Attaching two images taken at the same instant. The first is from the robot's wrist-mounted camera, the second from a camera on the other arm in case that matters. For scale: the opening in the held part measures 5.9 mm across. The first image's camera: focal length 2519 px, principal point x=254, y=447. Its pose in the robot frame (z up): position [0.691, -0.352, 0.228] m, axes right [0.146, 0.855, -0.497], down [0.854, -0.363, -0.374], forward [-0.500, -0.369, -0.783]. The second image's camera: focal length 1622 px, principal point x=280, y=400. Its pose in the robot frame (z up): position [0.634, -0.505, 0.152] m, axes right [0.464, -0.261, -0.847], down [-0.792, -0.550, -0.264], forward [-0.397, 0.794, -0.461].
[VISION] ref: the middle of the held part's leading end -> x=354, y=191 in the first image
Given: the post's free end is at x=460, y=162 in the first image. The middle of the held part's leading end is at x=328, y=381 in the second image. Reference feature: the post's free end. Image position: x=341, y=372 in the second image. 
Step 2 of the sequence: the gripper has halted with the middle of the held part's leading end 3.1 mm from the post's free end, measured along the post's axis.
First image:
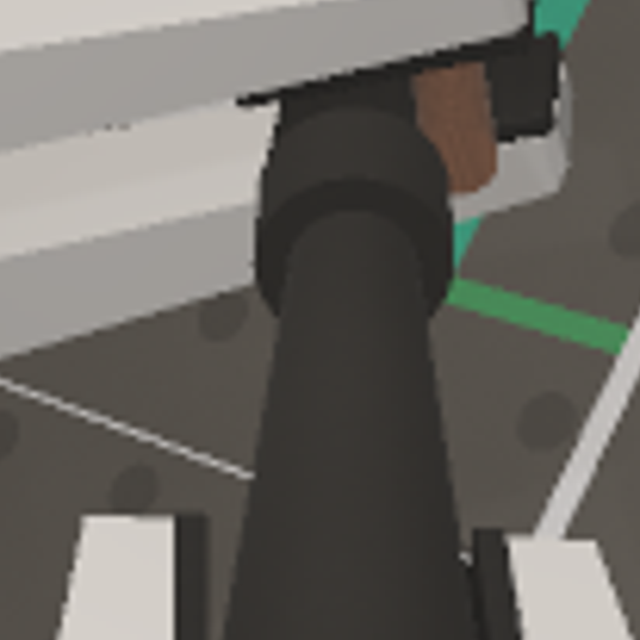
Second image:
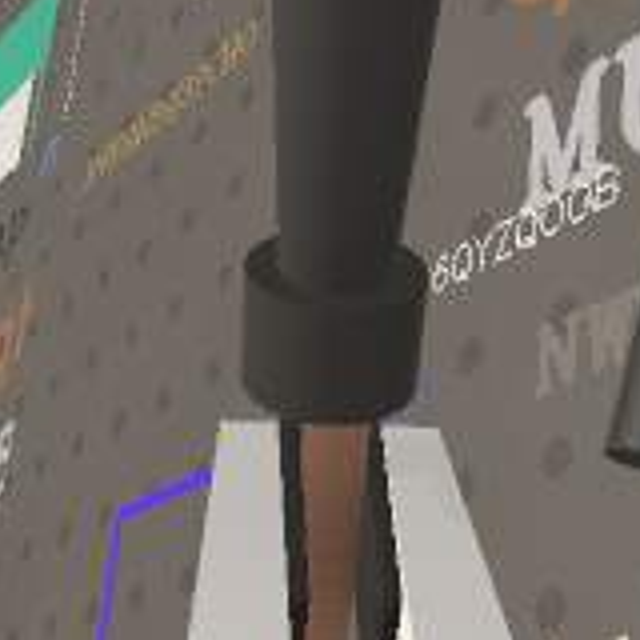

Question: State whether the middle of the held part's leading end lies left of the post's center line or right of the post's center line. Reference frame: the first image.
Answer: left

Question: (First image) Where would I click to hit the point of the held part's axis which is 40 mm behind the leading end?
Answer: x=350, y=543

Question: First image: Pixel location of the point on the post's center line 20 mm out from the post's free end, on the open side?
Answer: x=481, y=317

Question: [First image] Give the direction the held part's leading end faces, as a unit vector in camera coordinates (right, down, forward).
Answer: [0.04, -0.59, 0.80]

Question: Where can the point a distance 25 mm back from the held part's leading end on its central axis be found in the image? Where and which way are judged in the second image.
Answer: x=350, y=70

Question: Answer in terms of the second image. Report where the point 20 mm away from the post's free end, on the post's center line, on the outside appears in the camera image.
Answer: x=362, y=140

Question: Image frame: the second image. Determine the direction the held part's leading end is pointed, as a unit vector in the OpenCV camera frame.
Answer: [-0.05, 0.85, 0.52]

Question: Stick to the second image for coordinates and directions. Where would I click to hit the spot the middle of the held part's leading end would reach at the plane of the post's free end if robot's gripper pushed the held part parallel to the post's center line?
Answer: x=325, y=416

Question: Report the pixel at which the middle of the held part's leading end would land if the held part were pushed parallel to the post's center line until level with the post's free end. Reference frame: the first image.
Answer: x=353, y=169

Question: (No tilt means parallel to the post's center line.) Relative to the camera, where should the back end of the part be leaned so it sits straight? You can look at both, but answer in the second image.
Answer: Away from the camera

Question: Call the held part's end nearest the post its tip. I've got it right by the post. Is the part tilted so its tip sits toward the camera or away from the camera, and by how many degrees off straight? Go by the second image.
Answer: Tip away from the camera, 2.3°
